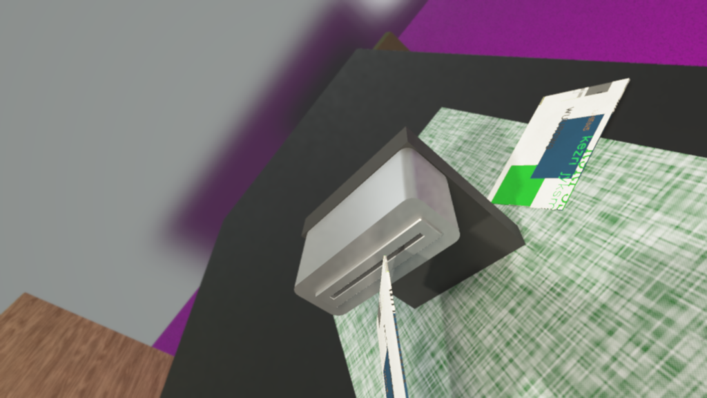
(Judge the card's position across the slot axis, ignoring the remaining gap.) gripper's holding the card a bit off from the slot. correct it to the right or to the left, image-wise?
to the left

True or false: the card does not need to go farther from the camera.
True

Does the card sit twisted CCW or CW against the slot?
It sits twisted 40.9° CCW.

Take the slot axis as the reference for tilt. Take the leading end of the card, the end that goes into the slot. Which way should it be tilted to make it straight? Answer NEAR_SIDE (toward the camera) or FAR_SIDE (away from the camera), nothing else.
FAR_SIDE

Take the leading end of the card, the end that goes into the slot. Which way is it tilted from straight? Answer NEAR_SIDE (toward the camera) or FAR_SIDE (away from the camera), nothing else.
NEAR_SIDE

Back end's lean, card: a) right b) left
a

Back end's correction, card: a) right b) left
b

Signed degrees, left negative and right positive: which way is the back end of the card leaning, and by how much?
+7.2°
